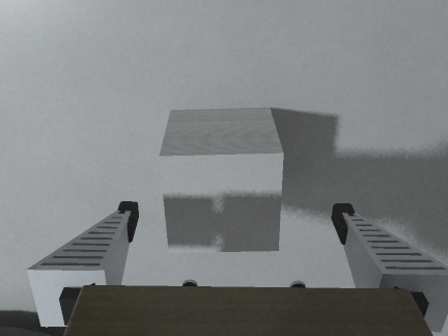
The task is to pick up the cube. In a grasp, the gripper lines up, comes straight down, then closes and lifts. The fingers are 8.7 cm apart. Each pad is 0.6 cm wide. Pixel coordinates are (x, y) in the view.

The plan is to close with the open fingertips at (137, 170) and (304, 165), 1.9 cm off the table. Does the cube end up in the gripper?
Yes.
